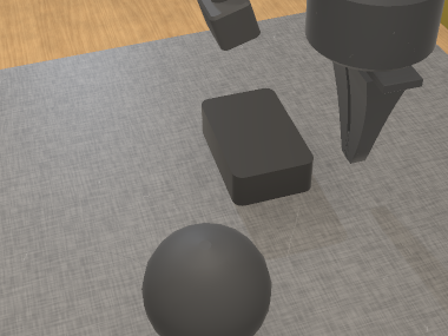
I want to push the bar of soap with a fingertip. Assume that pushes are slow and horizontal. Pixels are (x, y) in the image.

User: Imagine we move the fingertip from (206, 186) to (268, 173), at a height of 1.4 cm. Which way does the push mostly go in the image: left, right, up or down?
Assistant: right

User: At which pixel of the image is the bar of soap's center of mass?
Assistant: (254, 143)

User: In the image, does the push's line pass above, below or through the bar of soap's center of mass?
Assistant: Below it

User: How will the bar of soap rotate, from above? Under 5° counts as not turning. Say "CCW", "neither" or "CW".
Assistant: CCW
